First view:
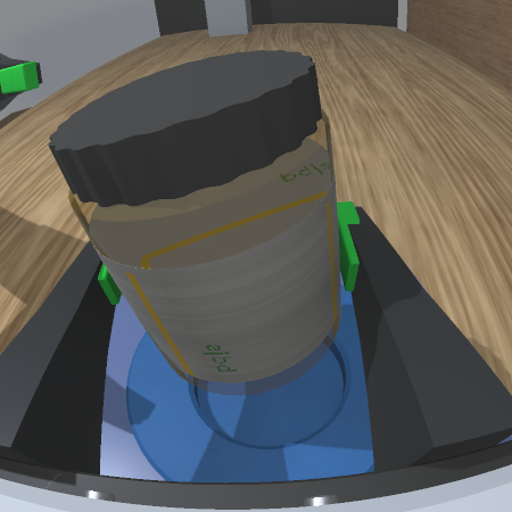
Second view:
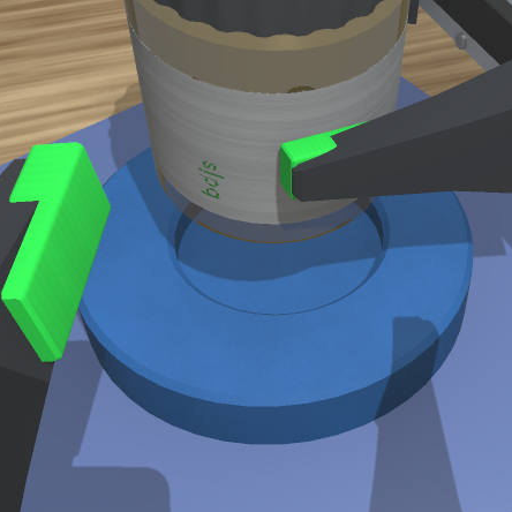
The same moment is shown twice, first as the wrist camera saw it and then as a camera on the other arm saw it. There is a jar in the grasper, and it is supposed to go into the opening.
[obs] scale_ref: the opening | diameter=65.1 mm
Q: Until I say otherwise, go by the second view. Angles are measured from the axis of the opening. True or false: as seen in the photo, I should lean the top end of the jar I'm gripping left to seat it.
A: True
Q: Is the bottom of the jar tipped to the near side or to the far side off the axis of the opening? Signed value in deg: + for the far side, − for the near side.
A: 6.3
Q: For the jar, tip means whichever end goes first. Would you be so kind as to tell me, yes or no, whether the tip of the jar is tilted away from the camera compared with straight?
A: Yes
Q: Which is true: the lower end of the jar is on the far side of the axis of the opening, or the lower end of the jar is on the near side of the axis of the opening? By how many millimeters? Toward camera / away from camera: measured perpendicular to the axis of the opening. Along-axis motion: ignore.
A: Near side, 6.1 mm
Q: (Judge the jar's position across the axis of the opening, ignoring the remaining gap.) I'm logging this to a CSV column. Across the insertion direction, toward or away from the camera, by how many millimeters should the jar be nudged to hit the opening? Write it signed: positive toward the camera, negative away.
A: -6.1
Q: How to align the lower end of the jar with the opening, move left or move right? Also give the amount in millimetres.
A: Right, 0.3 mm
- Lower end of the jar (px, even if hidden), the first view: (248, 315)
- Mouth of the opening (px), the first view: (268, 371)
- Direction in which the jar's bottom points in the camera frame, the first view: [0.20, 0.71, 0.68]
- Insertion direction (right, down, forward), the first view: [0.09, 0.71, 0.70]
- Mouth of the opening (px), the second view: (279, 228)
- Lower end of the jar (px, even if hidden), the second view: (273, 156)
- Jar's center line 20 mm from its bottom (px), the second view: (272, 104)
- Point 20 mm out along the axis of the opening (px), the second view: (276, 181)
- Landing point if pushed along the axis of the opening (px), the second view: (279, 243)
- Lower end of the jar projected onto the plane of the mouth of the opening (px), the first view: (255, 366)
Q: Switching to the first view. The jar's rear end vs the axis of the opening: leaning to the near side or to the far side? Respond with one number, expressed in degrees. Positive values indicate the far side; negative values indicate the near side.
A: 1.1
